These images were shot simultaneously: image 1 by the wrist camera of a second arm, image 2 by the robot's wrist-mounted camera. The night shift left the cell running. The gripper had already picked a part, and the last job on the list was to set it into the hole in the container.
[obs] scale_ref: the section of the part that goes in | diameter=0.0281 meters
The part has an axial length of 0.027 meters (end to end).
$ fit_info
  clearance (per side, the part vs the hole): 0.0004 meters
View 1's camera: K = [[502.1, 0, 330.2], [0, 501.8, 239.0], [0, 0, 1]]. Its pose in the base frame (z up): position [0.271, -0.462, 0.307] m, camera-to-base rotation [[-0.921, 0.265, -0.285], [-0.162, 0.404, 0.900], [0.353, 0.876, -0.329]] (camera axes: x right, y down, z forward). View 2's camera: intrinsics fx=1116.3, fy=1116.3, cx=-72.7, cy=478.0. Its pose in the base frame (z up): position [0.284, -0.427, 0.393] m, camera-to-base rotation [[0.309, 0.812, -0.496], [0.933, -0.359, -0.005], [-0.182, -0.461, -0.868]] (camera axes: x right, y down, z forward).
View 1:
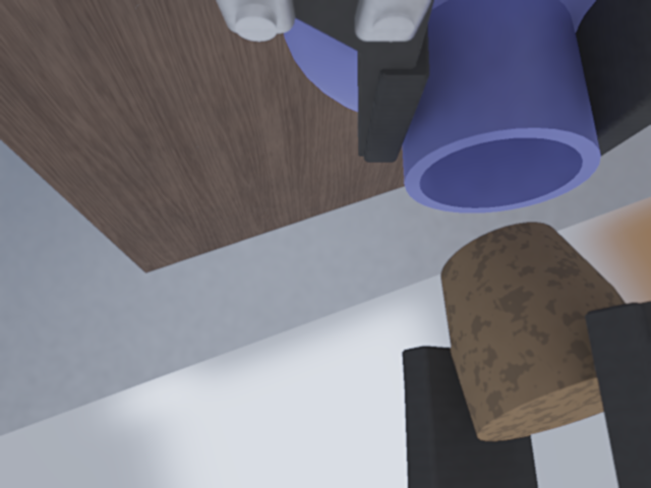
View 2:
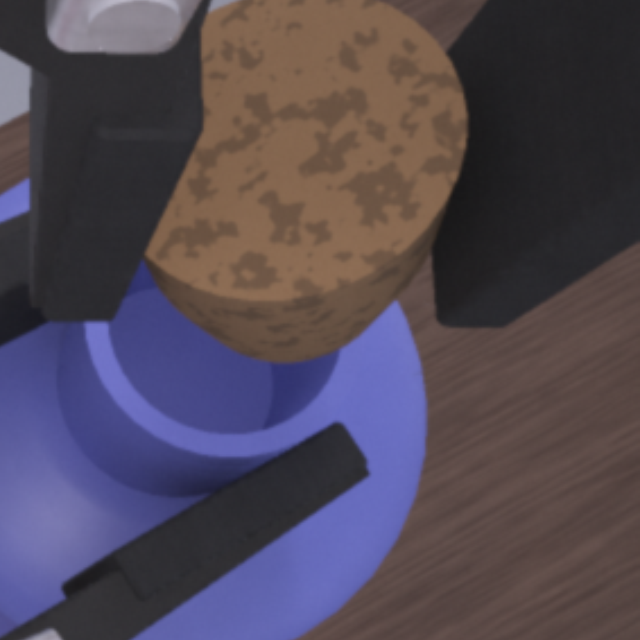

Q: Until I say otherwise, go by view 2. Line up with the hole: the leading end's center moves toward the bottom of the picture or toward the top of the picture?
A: down

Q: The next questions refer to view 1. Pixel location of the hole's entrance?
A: (497, 178)

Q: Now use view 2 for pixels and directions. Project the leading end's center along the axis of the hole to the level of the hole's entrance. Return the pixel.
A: (248, 313)

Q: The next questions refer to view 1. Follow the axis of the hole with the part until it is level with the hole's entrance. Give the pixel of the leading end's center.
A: (488, 184)

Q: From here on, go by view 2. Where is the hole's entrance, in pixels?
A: (225, 319)

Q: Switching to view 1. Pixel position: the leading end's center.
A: (497, 259)

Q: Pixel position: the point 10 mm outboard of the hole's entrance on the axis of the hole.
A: (504, 228)

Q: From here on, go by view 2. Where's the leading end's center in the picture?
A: (288, 267)

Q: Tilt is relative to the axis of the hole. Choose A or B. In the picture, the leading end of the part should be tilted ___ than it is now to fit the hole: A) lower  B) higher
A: B

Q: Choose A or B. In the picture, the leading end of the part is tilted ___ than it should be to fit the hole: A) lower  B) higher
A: A

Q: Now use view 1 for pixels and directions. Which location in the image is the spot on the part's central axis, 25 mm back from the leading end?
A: (564, 391)

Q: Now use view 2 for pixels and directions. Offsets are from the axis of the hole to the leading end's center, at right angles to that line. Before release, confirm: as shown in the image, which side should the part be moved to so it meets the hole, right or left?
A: Left

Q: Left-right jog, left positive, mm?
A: 2.9 mm

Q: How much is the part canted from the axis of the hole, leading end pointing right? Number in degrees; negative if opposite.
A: 19.8

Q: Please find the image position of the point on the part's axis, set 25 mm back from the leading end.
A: (279, 153)

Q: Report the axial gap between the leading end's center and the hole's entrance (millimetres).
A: 15.0 mm
